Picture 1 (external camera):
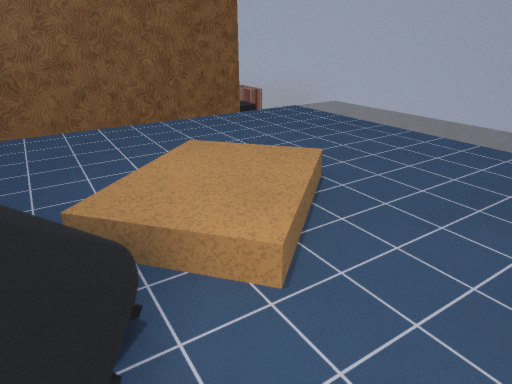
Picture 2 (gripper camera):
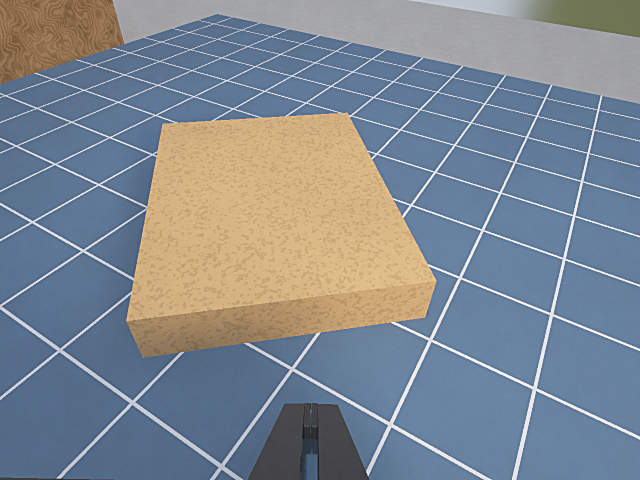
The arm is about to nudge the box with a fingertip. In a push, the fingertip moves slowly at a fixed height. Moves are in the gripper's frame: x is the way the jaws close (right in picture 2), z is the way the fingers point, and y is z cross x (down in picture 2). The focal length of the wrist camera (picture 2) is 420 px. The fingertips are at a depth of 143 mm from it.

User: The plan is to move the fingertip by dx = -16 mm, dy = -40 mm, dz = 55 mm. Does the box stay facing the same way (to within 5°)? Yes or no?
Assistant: Yes

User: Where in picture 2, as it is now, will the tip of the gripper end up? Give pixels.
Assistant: (279, 265)
